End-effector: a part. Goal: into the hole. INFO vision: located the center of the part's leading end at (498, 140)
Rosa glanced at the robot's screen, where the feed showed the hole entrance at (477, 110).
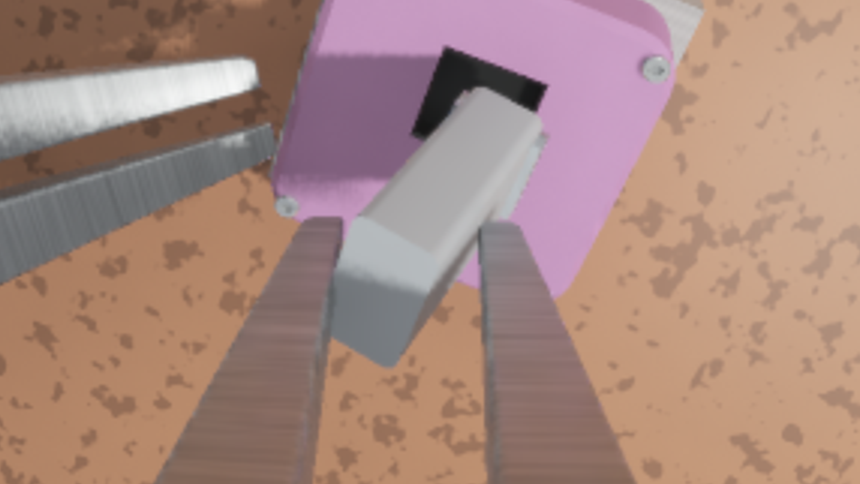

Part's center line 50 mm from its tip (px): (384, 284)
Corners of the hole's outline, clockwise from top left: (446, 49), (544, 86), (507, 168), (414, 134)
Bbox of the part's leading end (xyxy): [457, 96, 541, 183]
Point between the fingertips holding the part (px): (410, 227)
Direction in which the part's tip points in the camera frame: [0.40, -0.46, 0.79]
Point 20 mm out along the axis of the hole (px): (465, 160)
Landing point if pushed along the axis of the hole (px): (502, 120)
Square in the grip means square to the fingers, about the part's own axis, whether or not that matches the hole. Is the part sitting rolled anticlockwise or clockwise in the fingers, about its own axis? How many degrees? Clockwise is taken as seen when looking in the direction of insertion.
Clockwise, 18°
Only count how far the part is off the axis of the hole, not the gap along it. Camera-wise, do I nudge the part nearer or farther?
nearer
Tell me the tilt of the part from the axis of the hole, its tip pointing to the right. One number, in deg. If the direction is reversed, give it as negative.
+15
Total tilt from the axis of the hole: 15°
